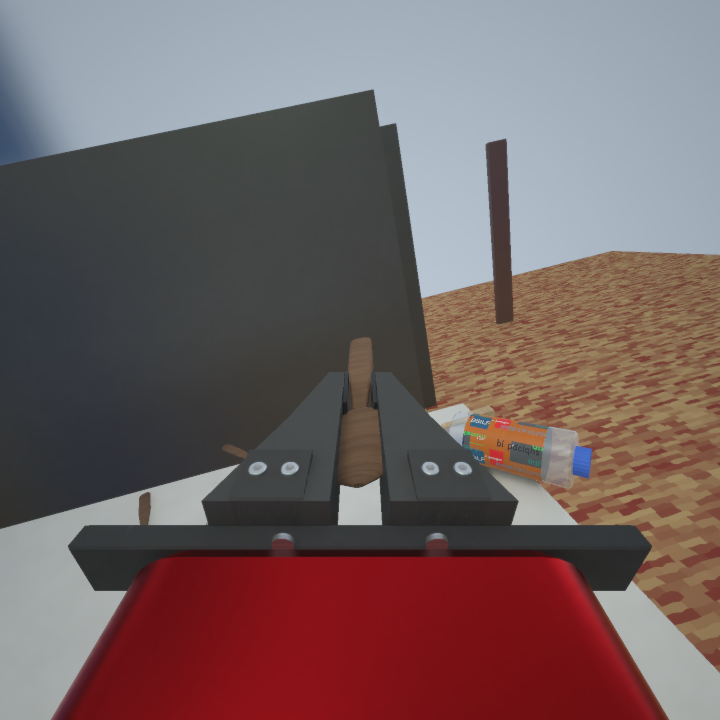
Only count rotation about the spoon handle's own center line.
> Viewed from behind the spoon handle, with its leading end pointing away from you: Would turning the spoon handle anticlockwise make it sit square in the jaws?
no
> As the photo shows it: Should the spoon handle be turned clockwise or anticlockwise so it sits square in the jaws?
clockwise
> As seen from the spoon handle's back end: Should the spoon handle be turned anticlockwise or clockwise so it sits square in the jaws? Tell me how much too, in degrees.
12° clockwise
